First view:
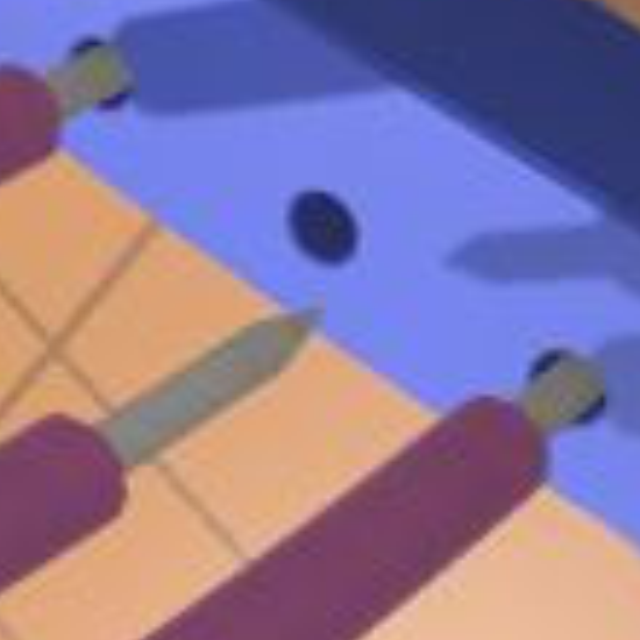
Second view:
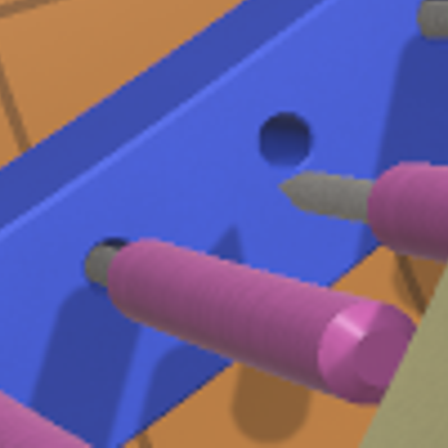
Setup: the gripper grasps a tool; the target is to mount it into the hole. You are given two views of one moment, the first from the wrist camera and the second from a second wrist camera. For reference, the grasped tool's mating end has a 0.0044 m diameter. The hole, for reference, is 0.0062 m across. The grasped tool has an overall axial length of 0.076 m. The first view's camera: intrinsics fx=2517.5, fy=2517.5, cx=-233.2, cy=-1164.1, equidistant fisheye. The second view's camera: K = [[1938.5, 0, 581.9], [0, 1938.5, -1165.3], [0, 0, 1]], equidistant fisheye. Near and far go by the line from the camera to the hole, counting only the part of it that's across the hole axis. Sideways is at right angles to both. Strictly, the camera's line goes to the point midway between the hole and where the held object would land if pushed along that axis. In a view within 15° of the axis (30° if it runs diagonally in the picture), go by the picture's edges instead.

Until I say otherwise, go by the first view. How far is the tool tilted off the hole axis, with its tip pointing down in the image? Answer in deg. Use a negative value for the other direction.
0
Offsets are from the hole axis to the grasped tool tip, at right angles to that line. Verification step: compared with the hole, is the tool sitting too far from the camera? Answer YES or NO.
NO
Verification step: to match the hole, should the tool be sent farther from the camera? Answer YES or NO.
YES
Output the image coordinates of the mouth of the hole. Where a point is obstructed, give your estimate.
[322, 228]
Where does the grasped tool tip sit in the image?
[320, 310]
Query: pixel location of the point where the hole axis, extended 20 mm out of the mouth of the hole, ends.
[159, 332]
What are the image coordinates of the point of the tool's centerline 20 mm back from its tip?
[147, 425]
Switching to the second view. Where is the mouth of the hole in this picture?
[286, 142]
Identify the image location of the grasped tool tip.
[281, 186]
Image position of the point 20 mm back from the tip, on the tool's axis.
[372, 202]
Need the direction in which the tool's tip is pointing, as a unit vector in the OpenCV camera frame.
[-0.55, 0.50, 0.67]
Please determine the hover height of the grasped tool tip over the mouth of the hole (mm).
8.7
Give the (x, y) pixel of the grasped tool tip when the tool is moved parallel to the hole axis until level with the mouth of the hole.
[246, 179]
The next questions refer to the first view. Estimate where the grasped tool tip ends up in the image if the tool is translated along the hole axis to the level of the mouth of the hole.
[387, 264]
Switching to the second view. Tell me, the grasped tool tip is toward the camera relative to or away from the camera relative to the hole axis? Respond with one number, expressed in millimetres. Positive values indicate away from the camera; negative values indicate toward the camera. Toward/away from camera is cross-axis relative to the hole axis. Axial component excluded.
-4.0
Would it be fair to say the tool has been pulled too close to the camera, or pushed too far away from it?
pulled
